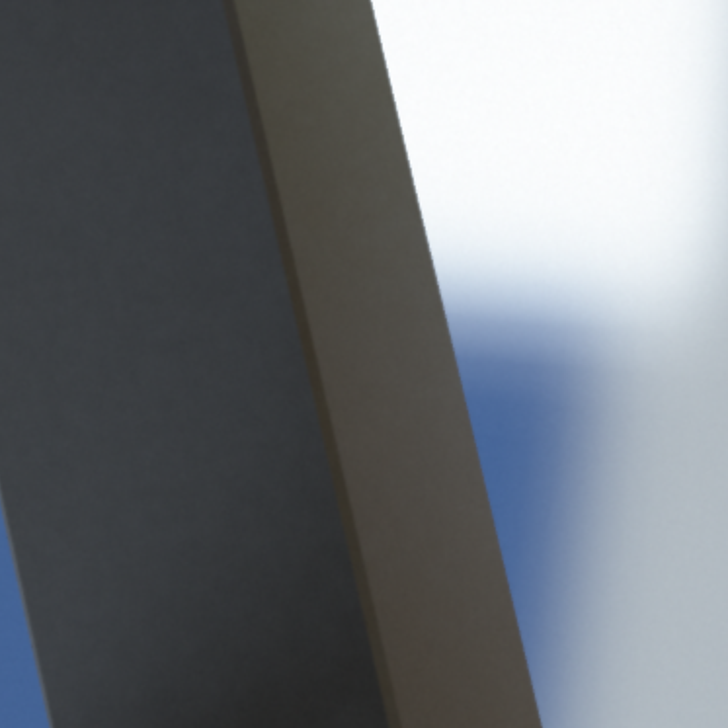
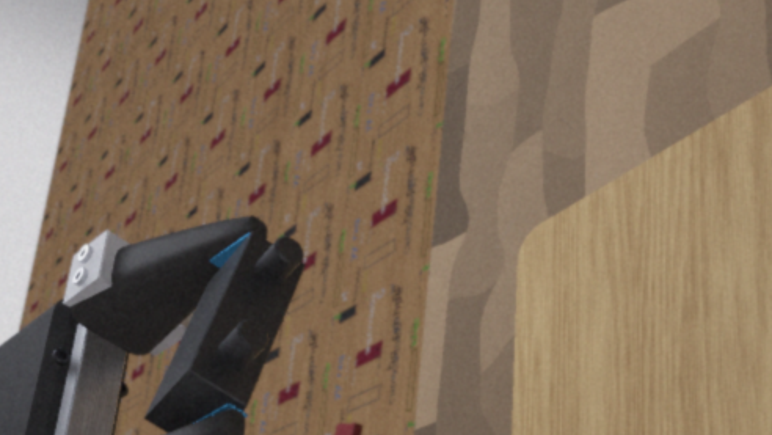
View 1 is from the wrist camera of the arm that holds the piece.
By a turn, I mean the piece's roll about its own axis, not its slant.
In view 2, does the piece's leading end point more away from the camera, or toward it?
Toward
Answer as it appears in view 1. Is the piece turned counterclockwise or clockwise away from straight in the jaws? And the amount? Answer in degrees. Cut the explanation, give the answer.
14° counterclockwise
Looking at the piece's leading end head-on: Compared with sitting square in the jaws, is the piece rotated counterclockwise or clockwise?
Clockwise
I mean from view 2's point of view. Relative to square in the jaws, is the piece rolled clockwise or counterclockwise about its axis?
Clockwise
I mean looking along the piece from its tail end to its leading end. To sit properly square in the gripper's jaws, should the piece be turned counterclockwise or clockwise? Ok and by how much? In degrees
14° clockwise
